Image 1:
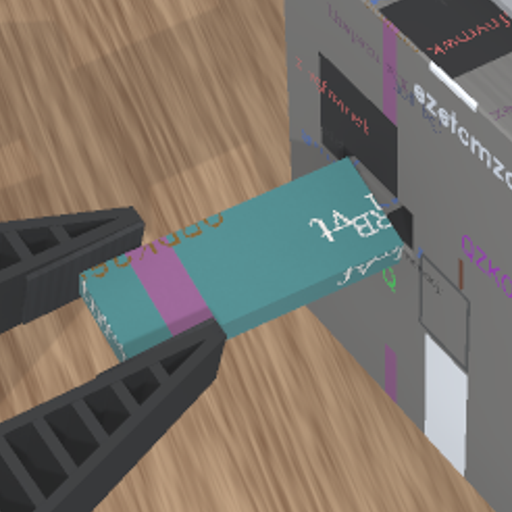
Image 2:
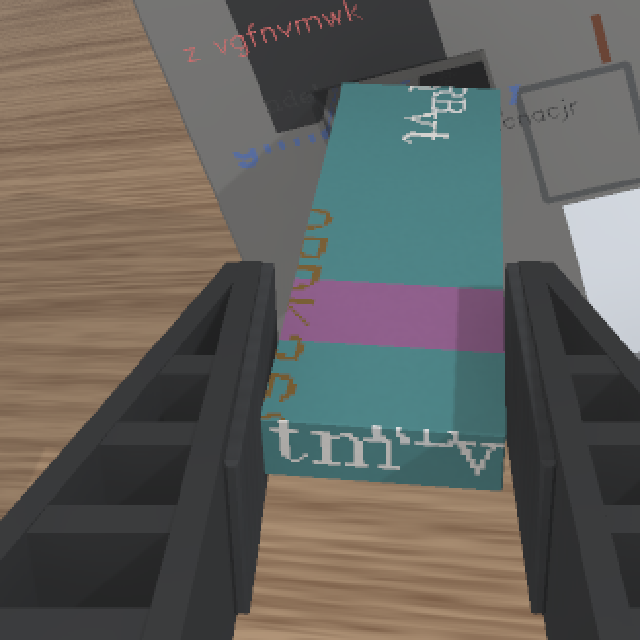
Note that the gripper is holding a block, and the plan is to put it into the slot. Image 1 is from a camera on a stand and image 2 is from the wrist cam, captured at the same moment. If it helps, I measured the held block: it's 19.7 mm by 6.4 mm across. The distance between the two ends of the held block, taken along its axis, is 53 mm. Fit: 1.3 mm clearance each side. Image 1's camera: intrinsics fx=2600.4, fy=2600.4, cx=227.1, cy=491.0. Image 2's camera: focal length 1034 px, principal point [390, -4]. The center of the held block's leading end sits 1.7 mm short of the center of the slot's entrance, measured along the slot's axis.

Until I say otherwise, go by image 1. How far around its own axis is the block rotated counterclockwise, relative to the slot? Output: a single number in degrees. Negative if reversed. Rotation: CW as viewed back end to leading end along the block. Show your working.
Across its leading end, its midline runs from [346, 166] to [402, 253]
Matched to the slot, that would run from [346, 176] to [403, 243]
So it's rolled about 16° clockwise
So: -16
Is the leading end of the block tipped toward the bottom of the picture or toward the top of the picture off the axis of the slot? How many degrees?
down, 1°
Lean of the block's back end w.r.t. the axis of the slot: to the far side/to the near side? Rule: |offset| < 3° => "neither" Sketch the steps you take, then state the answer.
If it were straight, the block would be seen about 66° from end-on
It's seen about 70° from end-on
Its back end leans 70 - 66 = 4° to the far side, so its leading end points to the near side
So: far side
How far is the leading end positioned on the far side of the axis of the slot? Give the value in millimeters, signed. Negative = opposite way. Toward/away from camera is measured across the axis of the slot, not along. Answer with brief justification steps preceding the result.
Image 1: leading end at [374, 209], slot at [375, 198]
Image 2: leading end at [420, 107], slot at [405, 104]
Let g be the gap along the axis, d the offset away from image 1's camera, and s the offset downward in image 1
s ≈ 1.6 mm
In image 1 it looks 1.0 mm out along the axis: 0.92 g + 0.4 d = 1.0
In image 2 it looks 0.2 mm out along the axis: 0.49 g + 0.8 d + 0.34 s = 0.2
Solving: g = 1.7 mm, d = -1.5 mm
So: -1.5
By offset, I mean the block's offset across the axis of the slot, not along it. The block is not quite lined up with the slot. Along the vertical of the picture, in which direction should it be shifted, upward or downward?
Upward
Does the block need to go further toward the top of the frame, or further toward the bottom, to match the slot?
Further toward the top
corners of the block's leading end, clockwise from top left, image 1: [348, 156], [404, 243], [400, 262], [344, 176]
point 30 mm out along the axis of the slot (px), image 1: [230, 266]
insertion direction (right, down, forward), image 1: [0.85, -0.42, 0.31]
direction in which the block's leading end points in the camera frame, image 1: [0.88, -0.41, 0.25]
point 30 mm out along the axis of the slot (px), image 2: [397, 248]
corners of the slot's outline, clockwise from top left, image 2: [312, 95], [480, 53], [497, 114], [333, 153]
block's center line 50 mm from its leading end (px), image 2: [385, 427]
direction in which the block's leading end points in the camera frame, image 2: [0.09, -0.44, 0.90]
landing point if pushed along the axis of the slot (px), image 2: [421, 100]
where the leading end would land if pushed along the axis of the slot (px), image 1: [382, 205]
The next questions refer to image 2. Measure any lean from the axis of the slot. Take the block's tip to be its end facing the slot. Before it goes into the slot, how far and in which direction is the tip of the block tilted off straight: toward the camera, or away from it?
3° toward the camera
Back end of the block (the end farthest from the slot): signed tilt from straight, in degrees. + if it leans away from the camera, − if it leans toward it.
3°
